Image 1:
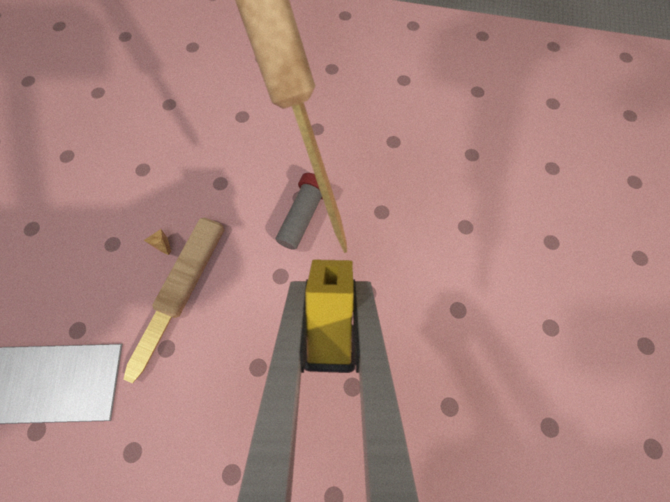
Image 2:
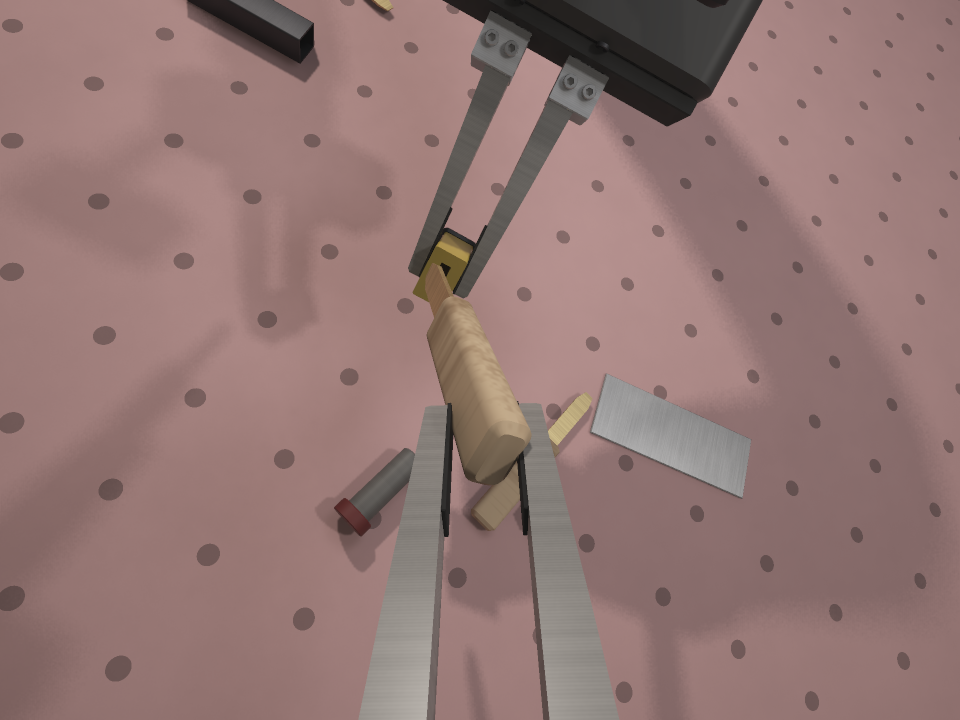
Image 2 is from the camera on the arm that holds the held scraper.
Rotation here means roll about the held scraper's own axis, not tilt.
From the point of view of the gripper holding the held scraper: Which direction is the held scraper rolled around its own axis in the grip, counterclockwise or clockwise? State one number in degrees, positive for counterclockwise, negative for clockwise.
-30

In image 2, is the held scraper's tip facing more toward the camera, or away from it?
away
